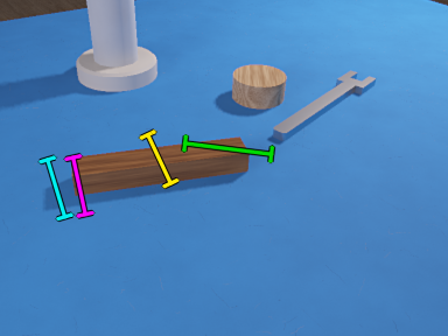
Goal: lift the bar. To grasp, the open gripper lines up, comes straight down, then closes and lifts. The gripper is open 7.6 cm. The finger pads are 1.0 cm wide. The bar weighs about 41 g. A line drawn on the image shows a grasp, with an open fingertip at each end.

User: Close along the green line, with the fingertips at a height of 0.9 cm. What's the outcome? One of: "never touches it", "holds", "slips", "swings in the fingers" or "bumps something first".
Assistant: slips
